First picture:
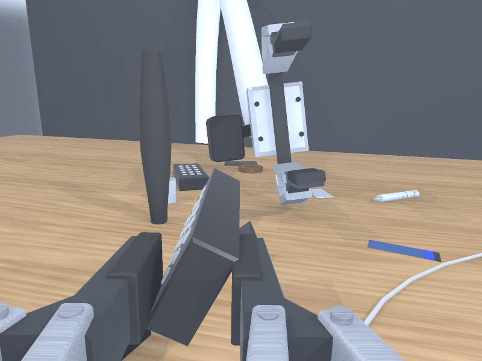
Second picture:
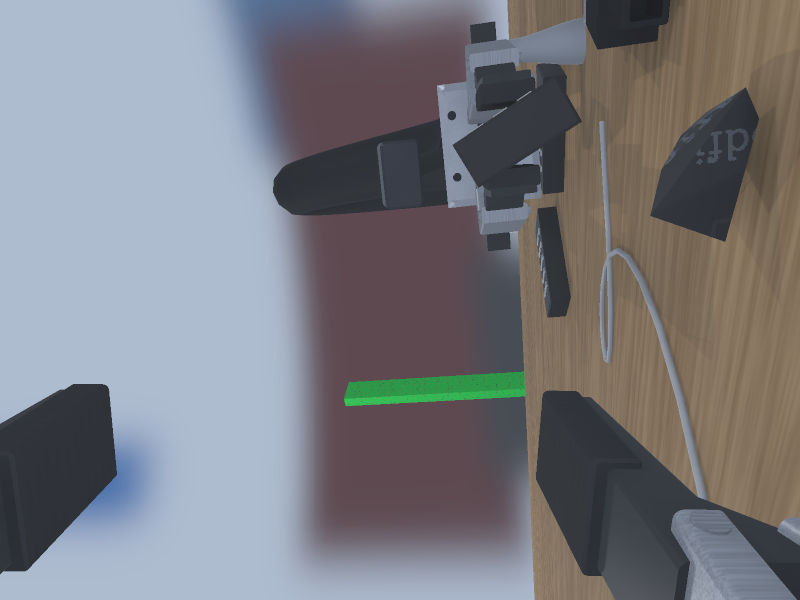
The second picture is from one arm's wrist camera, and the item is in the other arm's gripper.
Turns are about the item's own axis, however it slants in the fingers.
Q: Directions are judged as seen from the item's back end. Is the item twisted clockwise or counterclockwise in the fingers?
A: clockwise
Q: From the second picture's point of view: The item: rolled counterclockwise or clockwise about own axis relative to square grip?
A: counterclockwise
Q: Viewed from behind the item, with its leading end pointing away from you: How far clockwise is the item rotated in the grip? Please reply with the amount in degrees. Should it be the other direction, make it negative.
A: 26.6
